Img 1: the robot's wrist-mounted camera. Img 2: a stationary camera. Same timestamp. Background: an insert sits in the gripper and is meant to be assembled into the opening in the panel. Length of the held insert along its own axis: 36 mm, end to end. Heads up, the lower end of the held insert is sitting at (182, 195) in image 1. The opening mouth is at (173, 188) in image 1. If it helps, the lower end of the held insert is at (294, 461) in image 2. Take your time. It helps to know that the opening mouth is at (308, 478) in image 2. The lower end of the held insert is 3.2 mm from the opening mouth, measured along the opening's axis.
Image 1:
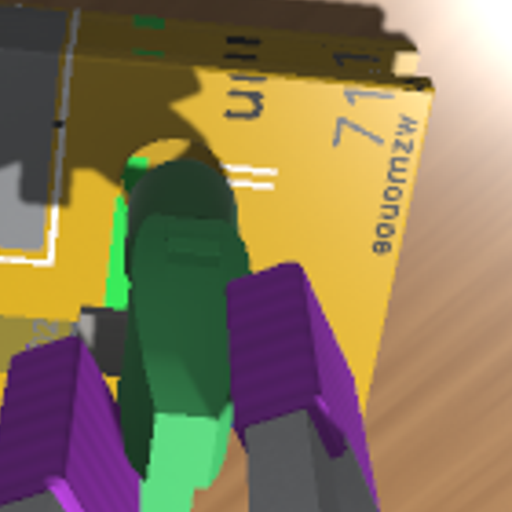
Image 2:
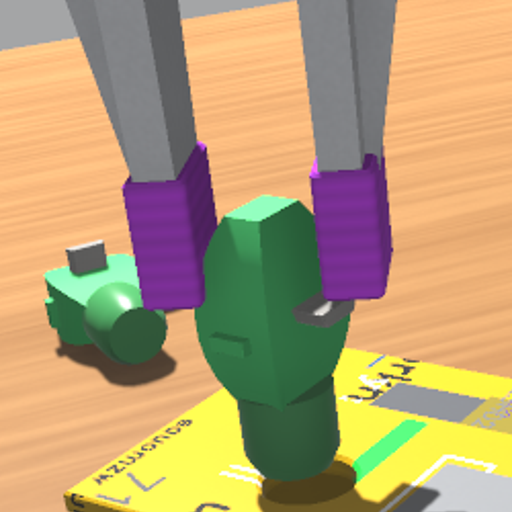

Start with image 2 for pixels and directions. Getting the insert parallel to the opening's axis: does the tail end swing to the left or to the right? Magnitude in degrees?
left, 1°
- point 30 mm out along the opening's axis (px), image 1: (175, 381)
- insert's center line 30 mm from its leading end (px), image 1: (182, 396)
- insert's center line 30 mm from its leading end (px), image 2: (267, 253)
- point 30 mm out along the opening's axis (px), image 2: (280, 273)
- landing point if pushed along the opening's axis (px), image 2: (297, 481)
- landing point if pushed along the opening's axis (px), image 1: (182, 179)
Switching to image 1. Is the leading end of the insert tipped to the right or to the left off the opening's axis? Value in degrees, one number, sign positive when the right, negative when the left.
1
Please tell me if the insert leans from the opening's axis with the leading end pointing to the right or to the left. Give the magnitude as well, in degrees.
right, 1°
